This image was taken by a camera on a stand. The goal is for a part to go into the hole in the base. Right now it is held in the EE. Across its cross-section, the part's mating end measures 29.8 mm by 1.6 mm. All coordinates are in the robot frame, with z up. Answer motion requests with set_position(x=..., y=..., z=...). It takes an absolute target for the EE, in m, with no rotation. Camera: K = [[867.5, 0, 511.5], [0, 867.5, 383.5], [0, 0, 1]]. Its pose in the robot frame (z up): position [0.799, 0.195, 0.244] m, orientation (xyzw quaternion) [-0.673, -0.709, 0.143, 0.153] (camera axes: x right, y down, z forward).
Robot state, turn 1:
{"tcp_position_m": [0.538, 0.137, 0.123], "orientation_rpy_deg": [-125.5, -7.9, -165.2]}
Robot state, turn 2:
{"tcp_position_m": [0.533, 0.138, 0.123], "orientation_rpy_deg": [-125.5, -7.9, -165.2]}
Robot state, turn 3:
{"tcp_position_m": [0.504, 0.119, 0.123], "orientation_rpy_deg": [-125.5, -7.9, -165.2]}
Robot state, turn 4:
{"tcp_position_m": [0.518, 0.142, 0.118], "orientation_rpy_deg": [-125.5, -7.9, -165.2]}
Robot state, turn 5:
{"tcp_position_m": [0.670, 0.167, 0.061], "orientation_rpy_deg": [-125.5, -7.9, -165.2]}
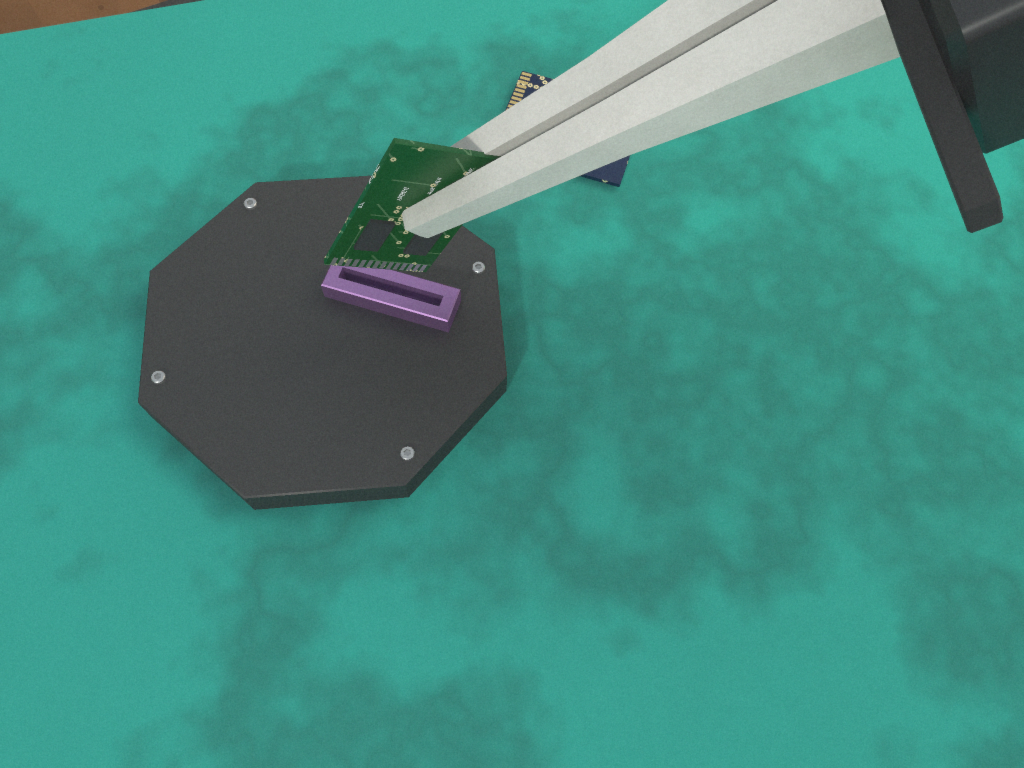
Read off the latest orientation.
[-125.5, -7.9, -165.2]

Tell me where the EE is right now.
[0.670, 0.167, 0.061]

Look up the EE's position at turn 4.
[0.518, 0.142, 0.118]

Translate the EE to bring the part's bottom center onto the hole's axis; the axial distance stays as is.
set_position(x=0.665, y=0.169, z=0.061)
